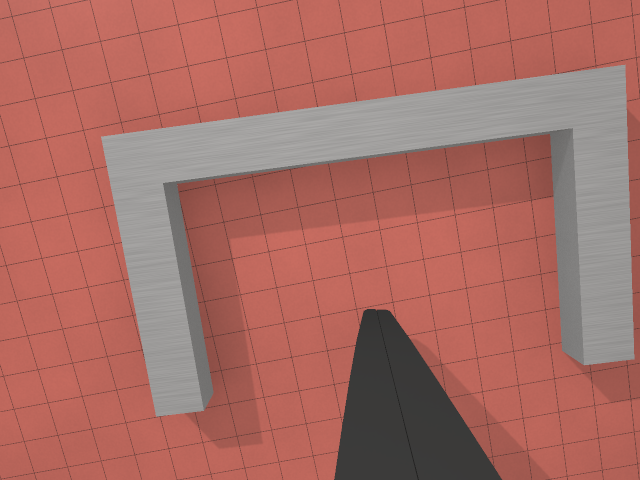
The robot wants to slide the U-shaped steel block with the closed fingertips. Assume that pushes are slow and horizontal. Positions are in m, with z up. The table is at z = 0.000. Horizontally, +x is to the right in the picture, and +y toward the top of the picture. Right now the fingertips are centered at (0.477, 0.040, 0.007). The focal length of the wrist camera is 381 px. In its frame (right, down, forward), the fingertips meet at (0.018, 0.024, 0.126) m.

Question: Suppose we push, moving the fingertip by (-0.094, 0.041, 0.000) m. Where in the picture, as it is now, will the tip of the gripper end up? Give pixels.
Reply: (82, 187)

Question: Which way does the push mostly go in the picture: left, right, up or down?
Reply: left

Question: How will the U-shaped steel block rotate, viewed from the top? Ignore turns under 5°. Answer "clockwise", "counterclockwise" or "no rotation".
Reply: clockwise

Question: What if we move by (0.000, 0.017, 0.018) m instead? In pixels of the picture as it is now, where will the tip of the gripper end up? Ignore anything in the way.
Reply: (385, 276)
